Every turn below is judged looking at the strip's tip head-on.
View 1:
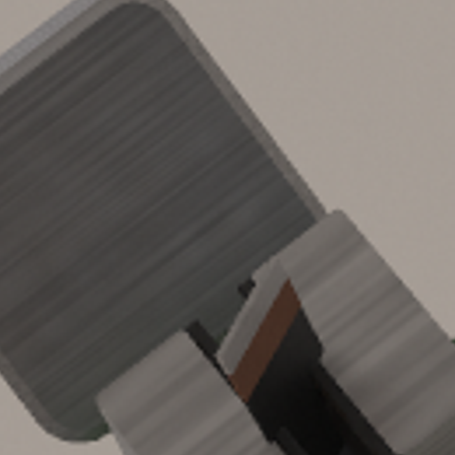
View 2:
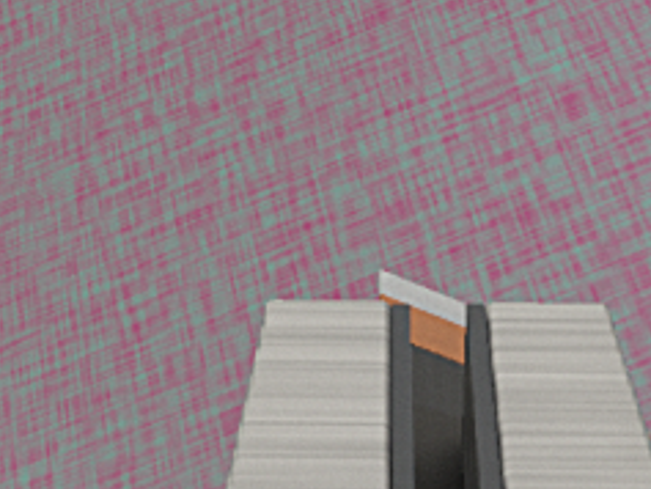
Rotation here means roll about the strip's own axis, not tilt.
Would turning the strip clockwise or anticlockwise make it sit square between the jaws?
clockwise
